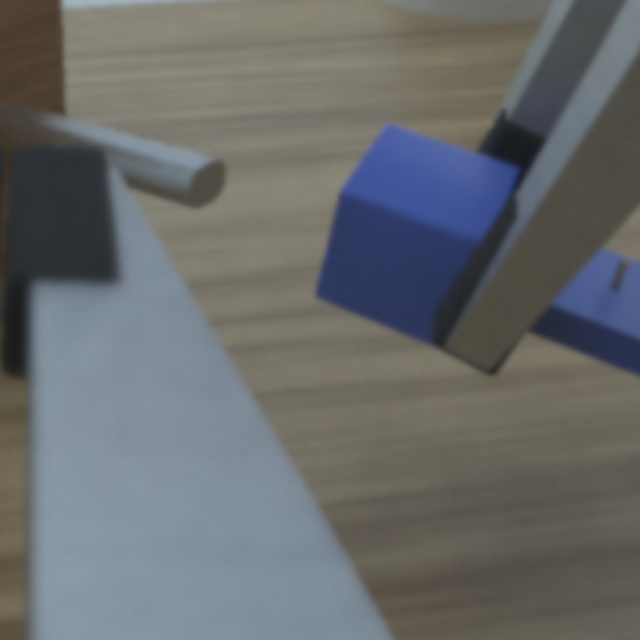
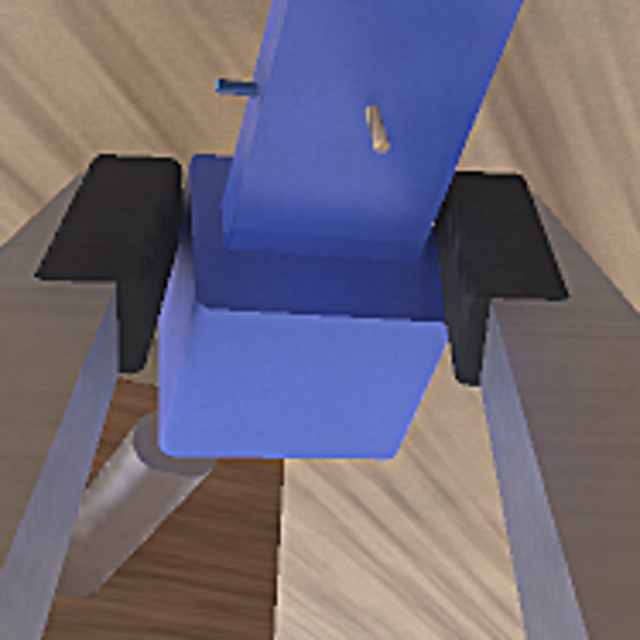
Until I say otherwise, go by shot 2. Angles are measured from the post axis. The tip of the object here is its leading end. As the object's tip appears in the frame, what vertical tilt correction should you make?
Tip tilted up

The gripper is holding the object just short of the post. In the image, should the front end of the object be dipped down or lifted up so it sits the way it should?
up

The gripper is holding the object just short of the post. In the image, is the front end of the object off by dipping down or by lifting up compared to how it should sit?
down

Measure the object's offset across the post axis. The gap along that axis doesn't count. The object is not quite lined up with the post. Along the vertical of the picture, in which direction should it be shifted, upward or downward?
Upward

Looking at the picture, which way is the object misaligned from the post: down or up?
Down

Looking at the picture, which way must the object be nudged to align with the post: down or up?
Up

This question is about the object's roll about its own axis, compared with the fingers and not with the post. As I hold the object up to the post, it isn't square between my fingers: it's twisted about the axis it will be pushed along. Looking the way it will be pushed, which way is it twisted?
Counterclockwise

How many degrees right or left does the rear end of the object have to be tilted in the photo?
12° right.

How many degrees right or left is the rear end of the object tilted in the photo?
12° left.

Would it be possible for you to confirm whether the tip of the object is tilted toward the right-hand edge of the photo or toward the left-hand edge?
It is tilted toward the right-hand edge.

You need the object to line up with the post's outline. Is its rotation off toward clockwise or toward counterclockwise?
It's off toward counterclockwise.

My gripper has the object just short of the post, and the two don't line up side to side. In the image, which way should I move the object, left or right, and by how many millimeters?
Left, 1.2 mm

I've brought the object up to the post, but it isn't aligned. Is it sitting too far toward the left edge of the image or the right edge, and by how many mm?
The right edge, 1.2 mm
